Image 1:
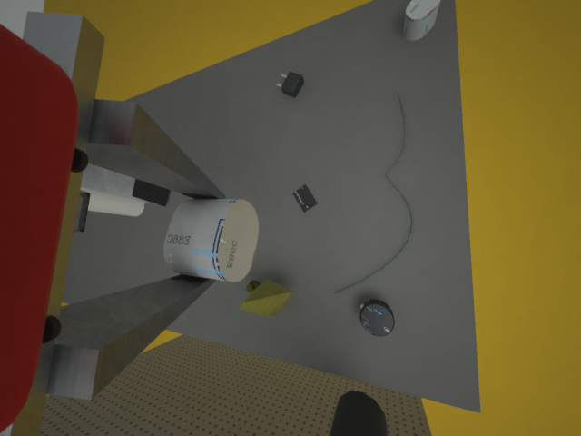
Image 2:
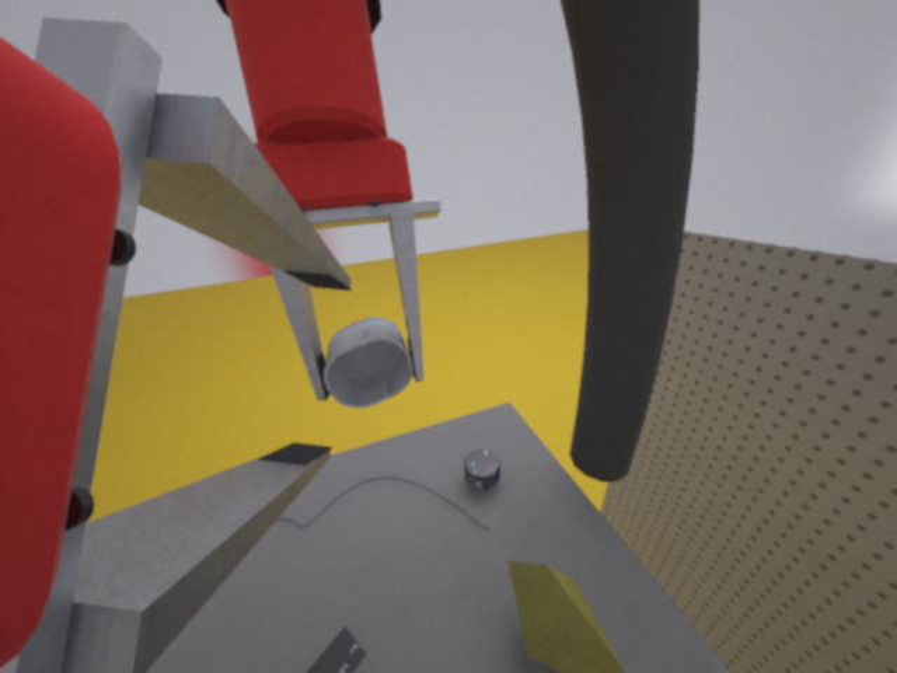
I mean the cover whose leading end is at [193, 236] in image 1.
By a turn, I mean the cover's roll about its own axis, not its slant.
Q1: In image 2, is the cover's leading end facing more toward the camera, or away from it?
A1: toward
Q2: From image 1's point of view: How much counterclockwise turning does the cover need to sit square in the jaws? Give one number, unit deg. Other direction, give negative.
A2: 14
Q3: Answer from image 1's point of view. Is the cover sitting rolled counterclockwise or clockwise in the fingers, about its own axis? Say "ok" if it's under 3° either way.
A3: clockwise
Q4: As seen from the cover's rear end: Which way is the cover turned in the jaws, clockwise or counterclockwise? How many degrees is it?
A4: 14° clockwise
